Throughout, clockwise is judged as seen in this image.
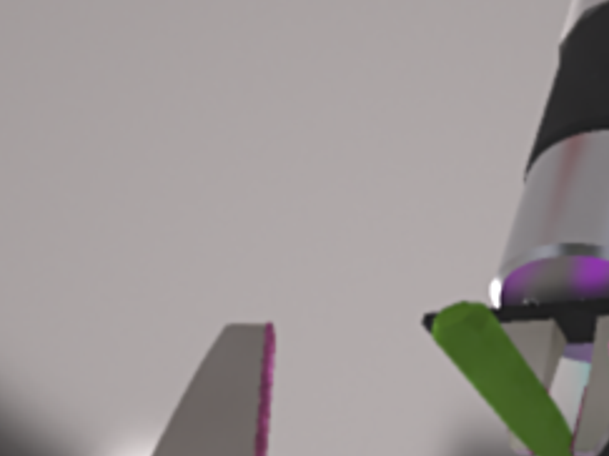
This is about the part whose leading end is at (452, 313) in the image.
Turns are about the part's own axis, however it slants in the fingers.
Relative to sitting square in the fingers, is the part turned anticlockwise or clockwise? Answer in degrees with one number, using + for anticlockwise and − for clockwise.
20

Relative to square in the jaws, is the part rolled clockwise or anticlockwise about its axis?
Anticlockwise
